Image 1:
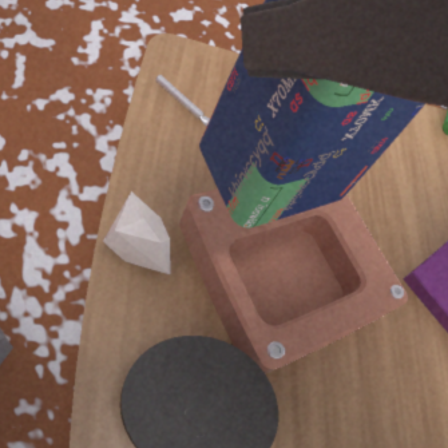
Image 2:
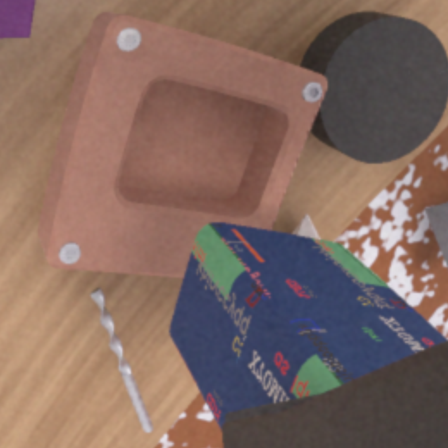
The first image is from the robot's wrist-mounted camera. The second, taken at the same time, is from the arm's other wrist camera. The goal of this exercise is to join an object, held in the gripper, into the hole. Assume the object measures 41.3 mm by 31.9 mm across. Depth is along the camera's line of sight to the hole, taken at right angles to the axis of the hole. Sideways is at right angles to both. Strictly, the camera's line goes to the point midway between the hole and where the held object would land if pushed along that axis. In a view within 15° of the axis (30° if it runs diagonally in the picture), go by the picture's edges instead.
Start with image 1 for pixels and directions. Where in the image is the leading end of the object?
[274, 170]
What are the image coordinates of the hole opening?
[298, 265]
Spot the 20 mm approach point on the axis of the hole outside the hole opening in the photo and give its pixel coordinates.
[320, 244]
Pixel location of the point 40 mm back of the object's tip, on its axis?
[330, 84]
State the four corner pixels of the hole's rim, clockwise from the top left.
[225, 241], [324, 210], [367, 285], [268, 329]
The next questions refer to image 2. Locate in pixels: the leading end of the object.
[260, 291]
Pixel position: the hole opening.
[208, 154]
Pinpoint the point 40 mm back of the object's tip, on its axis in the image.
[336, 385]
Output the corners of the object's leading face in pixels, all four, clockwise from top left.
[201, 218], [352, 245], [308, 350], [164, 342]
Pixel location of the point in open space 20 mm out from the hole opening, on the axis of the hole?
[237, 176]
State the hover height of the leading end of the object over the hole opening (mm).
31.8 mm
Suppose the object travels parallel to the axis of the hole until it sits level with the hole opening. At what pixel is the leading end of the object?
[212, 241]
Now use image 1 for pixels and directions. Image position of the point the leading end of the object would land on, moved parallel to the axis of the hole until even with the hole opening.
[245, 214]
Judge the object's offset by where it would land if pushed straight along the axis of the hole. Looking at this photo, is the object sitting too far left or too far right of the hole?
It's sitting too far left.
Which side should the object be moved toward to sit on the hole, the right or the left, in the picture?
right
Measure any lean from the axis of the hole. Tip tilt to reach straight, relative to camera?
3.2° away from the camera.
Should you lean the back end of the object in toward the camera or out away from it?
toward
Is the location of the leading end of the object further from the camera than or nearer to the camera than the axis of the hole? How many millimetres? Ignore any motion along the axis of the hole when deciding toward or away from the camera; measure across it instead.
Further, 3.2 mm
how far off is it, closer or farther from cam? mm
farther, 3.2 mm
